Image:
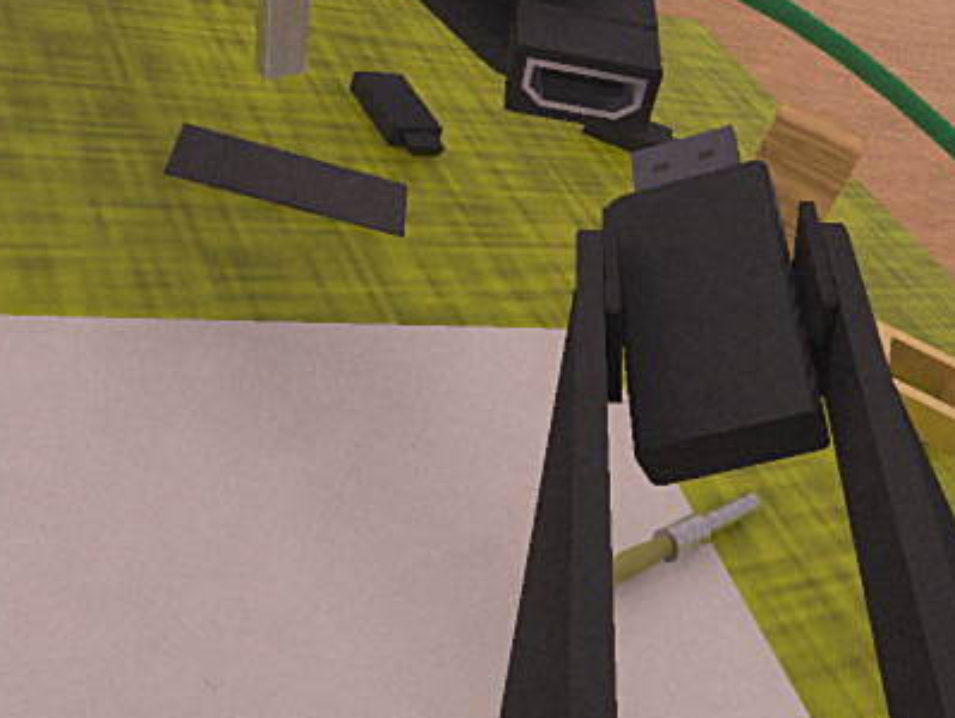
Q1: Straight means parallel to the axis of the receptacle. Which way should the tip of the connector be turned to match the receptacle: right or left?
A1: Right
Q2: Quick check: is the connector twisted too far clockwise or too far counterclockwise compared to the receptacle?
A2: counterclockwise
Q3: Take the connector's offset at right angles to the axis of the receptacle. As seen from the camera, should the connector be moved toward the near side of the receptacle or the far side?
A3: near
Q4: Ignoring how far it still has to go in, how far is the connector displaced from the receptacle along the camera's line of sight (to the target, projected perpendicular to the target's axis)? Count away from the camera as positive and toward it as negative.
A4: +3.8 mm
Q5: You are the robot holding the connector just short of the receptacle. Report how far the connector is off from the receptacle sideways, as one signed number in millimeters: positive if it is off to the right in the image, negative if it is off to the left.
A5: +13.2 mm
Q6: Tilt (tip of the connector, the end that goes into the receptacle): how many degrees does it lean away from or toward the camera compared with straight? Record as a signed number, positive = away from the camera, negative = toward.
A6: -10°
